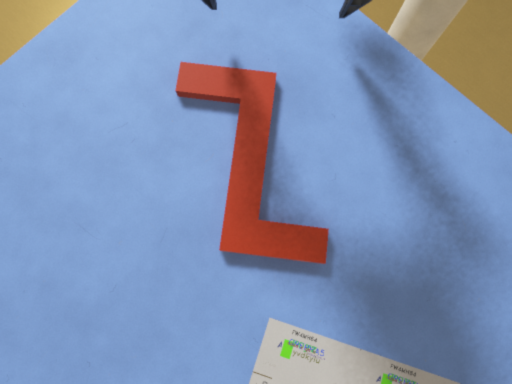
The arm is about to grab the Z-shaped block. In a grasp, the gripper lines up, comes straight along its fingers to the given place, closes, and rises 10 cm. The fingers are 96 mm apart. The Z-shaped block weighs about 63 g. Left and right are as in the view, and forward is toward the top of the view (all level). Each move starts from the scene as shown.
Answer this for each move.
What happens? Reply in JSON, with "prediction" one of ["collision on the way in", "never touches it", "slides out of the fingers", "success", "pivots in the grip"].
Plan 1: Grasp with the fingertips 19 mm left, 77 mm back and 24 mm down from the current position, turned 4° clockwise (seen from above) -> {"prediction": "success"}
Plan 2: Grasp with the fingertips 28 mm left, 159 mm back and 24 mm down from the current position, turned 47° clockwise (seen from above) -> {"prediction": "slides out of the fingers"}
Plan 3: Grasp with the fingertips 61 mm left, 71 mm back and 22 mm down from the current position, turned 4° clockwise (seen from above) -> {"prediction": "collision on the way in"}
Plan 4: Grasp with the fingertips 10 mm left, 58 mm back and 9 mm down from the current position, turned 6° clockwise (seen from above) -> {"prediction": "never touches it"}
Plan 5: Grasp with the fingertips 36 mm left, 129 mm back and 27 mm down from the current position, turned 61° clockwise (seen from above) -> {"prediction": "collision on the way in"}
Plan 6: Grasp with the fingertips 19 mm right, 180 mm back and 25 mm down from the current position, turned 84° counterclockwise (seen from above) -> {"prediction": "success"}
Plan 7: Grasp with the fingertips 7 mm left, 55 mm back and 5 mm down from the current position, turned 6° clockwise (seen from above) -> {"prediction": "never touches it"}
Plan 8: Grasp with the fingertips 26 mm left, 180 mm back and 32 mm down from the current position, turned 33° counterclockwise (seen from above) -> {"prediction": "collision on the way in"}
